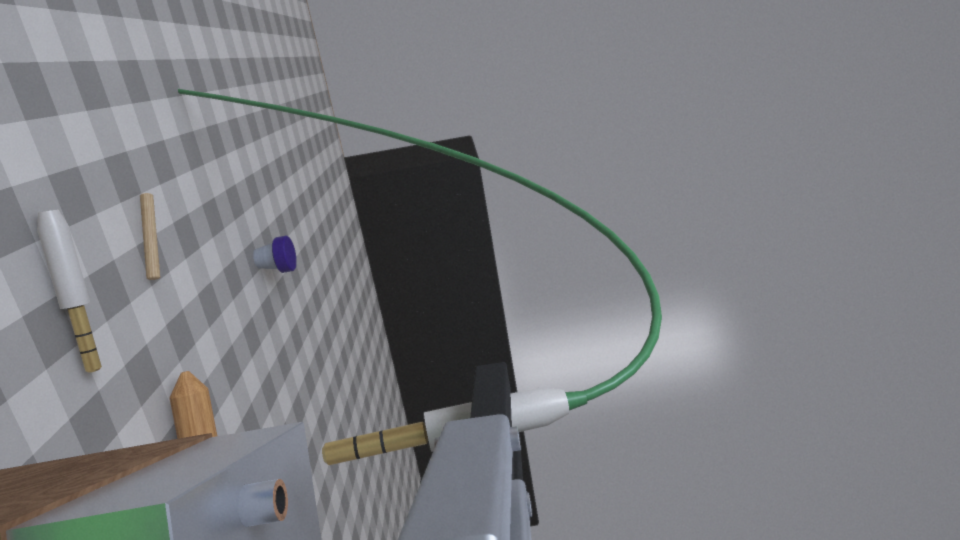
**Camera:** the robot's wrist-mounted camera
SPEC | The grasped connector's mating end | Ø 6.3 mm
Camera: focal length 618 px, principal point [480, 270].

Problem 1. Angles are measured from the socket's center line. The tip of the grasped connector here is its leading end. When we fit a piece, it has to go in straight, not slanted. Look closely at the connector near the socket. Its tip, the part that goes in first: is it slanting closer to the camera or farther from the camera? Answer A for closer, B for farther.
A
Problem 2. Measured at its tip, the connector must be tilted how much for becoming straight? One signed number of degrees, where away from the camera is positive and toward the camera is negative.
+5°
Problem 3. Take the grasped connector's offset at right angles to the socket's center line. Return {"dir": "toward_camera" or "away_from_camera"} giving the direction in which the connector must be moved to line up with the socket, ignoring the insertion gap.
{"dir": "toward_camera"}
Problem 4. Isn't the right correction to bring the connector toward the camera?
Yes
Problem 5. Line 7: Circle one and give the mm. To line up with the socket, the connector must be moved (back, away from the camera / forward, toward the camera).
Forward, toward the camera, 17.4 mm
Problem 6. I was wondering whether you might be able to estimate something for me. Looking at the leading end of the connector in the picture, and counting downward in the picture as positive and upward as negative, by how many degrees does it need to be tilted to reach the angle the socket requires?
-3°
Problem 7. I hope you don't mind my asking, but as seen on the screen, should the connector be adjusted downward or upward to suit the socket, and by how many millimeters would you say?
Downward, 9.5 mm
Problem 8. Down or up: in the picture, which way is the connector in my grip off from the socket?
up
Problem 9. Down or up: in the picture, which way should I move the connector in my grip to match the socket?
down
